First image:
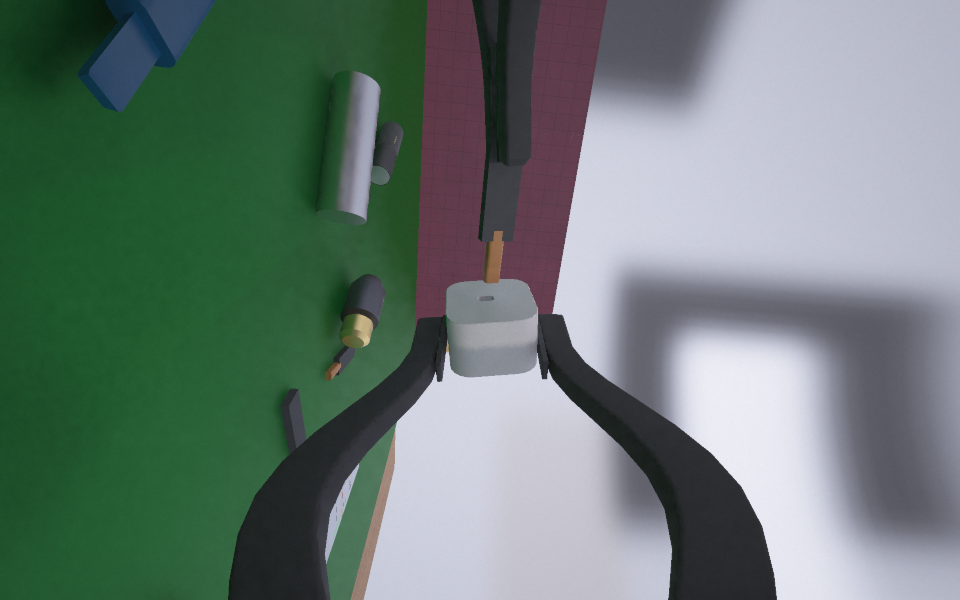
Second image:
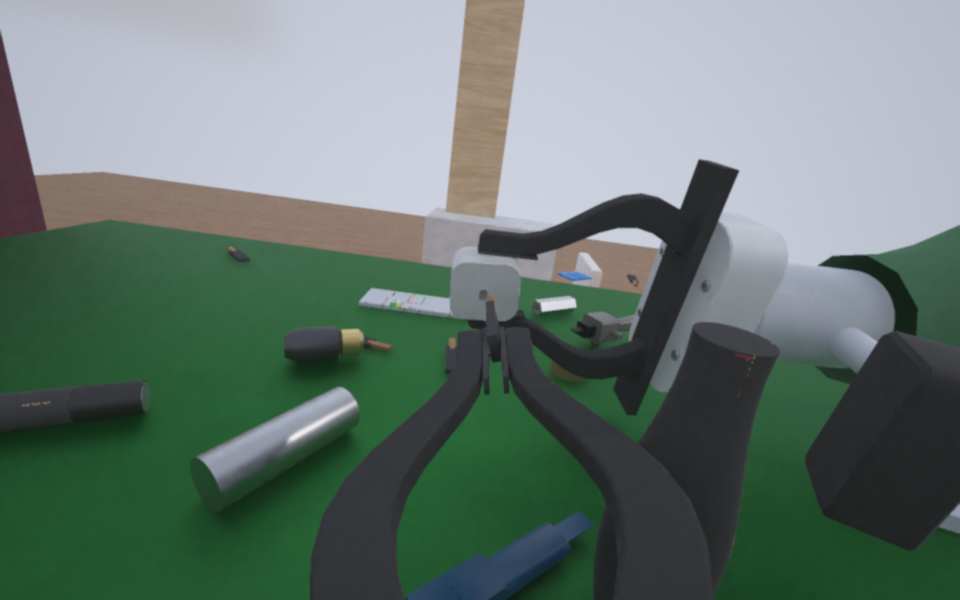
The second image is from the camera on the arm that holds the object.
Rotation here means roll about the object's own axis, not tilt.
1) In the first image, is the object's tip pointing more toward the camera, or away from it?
Away
